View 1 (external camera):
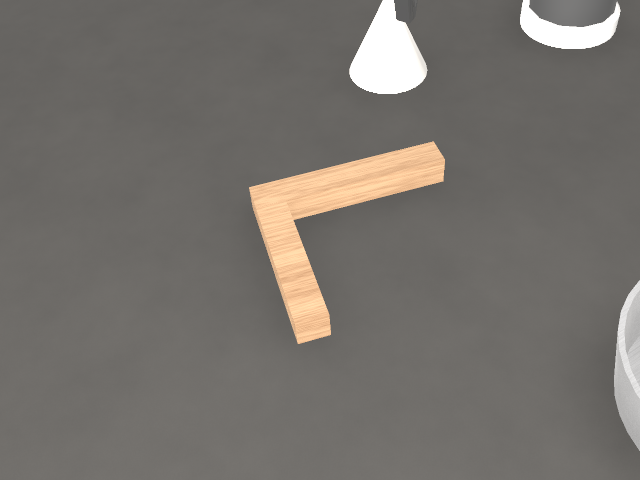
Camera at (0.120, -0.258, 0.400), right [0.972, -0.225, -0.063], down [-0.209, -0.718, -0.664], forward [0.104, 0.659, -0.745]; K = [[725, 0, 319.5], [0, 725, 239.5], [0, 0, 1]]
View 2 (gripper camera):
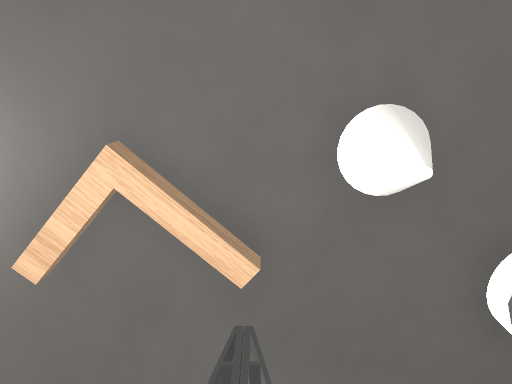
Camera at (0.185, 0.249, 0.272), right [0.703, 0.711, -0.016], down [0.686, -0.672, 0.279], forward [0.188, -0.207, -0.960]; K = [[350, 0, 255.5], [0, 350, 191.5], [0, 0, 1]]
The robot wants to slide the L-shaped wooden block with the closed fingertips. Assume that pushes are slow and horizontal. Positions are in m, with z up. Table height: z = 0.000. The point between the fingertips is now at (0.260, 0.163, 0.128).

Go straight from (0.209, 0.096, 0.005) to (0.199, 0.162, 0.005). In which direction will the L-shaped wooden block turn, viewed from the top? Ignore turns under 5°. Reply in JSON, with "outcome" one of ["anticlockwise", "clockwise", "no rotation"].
{"outcome": "anticlockwise"}
